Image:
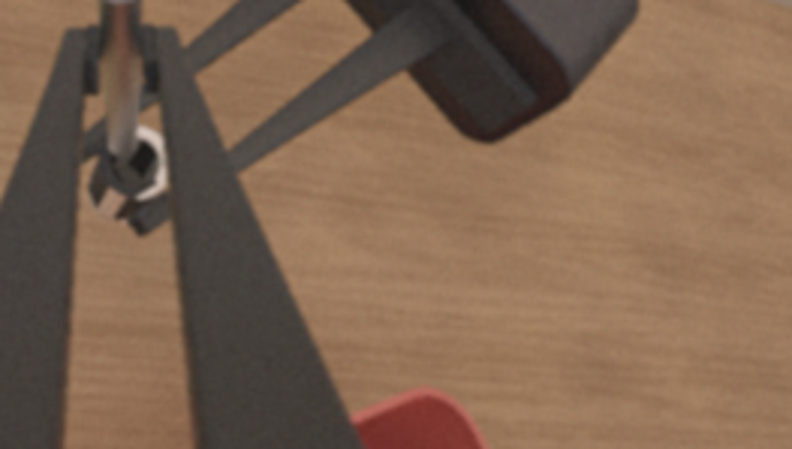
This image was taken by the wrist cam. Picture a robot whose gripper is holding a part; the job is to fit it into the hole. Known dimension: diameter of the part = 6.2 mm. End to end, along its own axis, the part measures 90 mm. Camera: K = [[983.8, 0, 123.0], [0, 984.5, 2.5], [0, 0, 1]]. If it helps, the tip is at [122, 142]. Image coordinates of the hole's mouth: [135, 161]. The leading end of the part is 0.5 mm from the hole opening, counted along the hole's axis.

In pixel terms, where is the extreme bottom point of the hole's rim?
[135, 187]

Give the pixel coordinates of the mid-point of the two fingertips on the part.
[120, 40]

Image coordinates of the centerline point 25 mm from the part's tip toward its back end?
[122, 111]

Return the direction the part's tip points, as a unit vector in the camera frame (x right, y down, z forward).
[0.00, 0.36, 0.93]

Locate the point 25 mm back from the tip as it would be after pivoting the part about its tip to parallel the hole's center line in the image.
[137, 112]

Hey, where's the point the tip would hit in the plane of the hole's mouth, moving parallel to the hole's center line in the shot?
[122, 142]

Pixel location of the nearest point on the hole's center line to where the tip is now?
[135, 161]

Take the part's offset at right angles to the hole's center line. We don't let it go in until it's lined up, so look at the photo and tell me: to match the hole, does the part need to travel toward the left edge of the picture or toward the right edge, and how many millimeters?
Toward the right edge, 2.8 mm

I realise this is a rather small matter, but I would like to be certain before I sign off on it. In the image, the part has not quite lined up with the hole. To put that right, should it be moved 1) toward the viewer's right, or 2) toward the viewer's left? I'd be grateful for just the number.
1

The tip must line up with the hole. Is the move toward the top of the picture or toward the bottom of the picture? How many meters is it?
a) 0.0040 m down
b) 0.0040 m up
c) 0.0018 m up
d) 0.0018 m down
a

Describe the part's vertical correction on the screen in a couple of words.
Move it down
